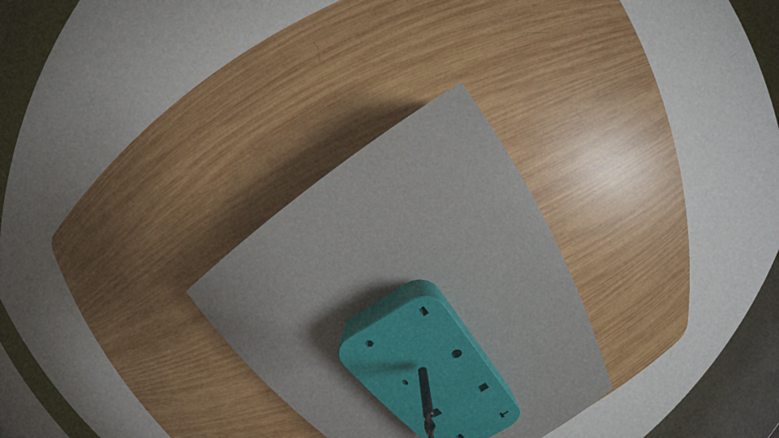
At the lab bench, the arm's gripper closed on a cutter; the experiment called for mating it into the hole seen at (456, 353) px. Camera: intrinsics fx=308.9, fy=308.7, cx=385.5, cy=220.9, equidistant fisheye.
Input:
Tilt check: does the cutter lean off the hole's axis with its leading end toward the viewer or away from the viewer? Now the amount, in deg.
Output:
0.5° away

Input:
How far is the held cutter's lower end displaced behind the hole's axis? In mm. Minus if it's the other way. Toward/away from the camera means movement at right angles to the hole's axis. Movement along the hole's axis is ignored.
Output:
1.1

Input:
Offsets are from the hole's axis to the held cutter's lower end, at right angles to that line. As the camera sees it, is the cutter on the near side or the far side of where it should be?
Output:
the far side

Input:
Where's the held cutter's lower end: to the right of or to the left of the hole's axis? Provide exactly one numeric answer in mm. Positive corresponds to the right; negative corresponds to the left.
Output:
-14.7

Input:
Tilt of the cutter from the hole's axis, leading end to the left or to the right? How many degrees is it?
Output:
0.6° right
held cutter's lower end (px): (422, 369)
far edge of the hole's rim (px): (457, 357)
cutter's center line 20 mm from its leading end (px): (427, 404)
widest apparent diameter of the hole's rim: 11 px
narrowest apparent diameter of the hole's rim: 8 px
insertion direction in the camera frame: [0.00, -0.20, 0.98]

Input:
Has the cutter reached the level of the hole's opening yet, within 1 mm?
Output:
no
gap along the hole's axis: 3.4 mm
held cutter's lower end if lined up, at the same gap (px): (458, 358)
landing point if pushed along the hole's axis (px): (421, 364)
